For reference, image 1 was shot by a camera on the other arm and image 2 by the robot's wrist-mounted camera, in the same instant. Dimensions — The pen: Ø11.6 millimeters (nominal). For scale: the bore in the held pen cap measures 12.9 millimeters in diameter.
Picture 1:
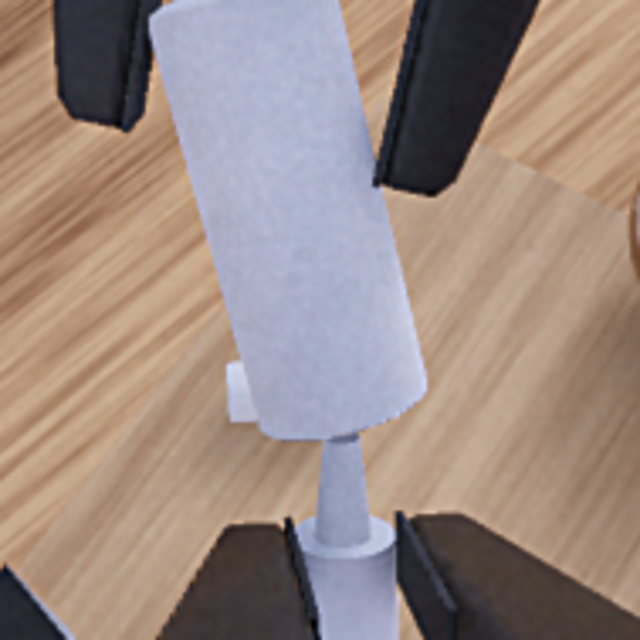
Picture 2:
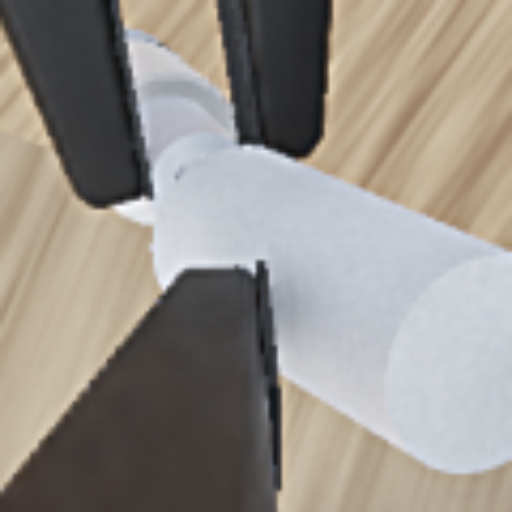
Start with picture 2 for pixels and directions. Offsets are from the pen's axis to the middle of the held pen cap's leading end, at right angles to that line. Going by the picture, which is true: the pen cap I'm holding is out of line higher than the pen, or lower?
lower
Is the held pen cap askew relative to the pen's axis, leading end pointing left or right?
left
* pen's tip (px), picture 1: (341, 437)
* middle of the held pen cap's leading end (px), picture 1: (343, 406)
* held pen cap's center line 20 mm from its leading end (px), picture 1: (292, 207)
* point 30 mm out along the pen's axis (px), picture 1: (339, 122)
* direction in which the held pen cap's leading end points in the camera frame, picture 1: [0.27, 0.88, 0.38]
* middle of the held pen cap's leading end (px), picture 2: (234, 236)
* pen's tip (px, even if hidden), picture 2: (228, 212)
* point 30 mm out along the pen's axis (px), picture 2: (321, 306)
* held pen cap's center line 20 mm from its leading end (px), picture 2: (346, 294)
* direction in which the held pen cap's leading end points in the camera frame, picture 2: [-0.47, -0.28, 0.84]
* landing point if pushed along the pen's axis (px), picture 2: (228, 229)
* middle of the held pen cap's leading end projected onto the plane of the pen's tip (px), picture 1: (343, 430)
